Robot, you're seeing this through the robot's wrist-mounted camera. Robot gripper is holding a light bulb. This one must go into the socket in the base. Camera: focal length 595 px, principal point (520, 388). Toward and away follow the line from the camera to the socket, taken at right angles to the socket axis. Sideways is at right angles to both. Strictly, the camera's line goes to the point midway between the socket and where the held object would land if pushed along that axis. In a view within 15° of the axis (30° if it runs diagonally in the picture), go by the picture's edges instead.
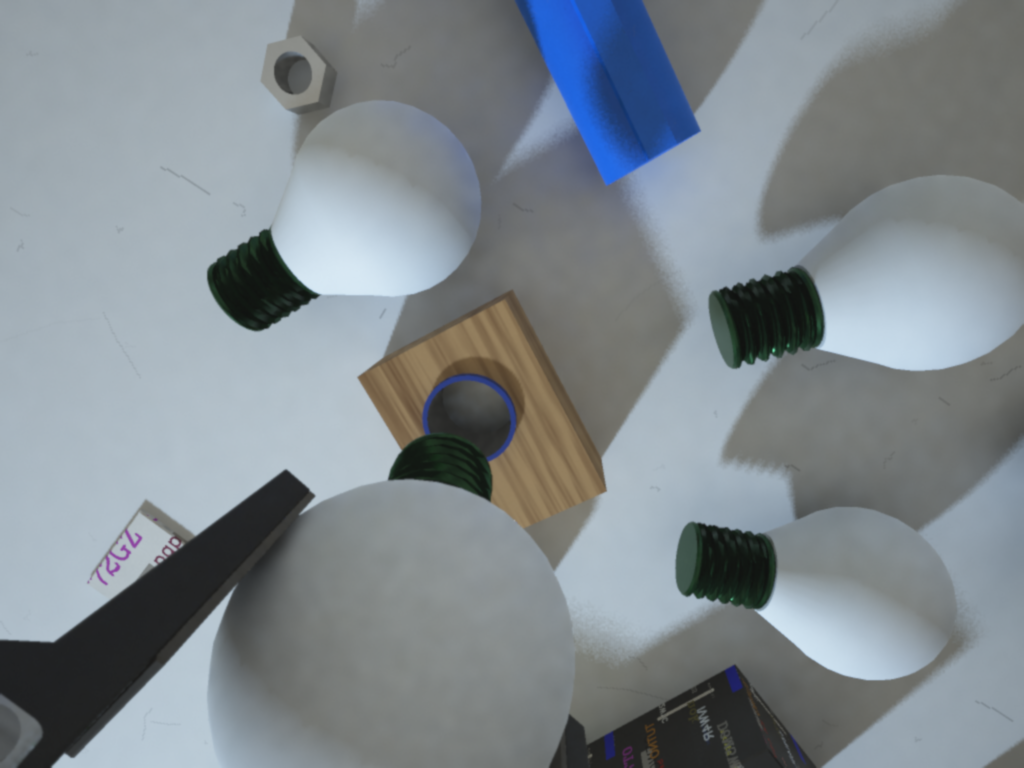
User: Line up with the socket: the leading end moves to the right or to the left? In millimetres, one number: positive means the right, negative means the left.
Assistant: 0.0
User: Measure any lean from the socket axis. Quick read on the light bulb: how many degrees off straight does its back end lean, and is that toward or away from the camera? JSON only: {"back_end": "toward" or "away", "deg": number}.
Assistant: {"back_end": "away", "deg": 3}
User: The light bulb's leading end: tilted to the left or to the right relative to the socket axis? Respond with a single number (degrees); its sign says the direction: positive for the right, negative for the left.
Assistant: -6
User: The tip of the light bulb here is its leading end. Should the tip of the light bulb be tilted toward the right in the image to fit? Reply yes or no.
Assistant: yes
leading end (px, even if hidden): (442, 476)
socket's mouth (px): (468, 421)
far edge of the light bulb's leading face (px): (425, 512)
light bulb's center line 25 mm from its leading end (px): (429, 533)
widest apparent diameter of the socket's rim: 84 px
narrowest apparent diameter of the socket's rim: 78 px
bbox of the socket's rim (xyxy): [427, 380, 510, 460]
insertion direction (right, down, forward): [0.07, -0.27, 0.96]
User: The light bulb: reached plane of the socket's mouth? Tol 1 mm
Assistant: no
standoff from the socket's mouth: 43.1 mm
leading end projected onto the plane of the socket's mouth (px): (468, 421)
